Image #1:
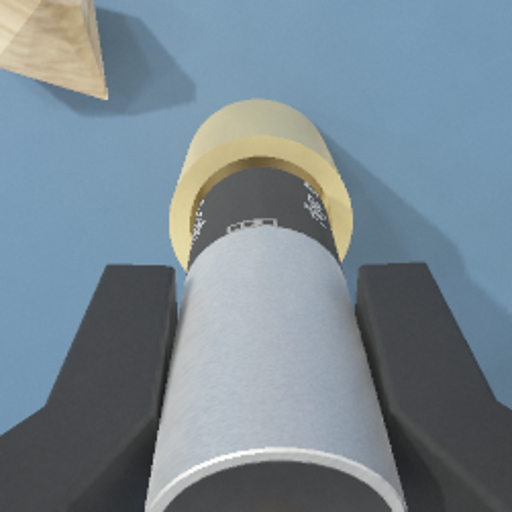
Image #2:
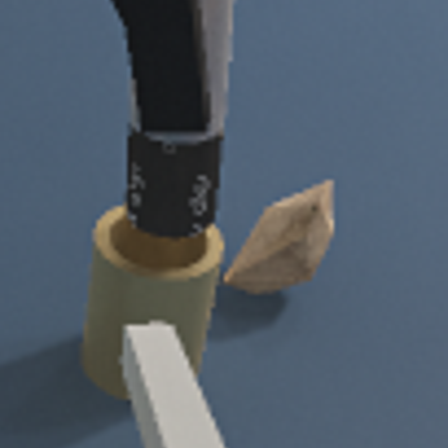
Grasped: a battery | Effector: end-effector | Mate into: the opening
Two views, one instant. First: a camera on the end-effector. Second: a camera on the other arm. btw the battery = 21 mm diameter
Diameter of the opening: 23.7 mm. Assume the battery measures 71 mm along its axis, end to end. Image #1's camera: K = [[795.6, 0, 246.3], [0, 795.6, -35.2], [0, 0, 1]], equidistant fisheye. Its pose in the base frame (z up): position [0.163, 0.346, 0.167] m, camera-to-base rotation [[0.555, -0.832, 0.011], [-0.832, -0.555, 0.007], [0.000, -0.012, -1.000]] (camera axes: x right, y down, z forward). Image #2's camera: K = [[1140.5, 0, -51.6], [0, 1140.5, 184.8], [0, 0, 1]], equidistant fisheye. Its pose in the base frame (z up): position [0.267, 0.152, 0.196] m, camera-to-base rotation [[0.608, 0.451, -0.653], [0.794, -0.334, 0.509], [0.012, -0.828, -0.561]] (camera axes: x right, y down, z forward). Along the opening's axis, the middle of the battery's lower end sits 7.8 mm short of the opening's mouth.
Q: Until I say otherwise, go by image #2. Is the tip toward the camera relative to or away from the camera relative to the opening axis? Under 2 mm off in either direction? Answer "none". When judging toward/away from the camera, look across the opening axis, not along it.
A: none

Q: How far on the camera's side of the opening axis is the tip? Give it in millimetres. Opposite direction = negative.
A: 0

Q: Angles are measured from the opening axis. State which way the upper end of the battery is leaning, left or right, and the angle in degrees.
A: Left, 4 degrees
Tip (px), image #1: (261, 229)
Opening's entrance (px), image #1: (261, 224)
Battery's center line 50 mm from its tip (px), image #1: (270, 412)
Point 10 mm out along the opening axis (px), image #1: (262, 244)
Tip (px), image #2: (170, 213)
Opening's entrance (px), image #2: (159, 238)
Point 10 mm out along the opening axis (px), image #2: (164, 203)
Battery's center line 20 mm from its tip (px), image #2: (175, 138)
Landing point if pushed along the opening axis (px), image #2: (166, 240)
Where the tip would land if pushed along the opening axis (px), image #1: (261, 214)
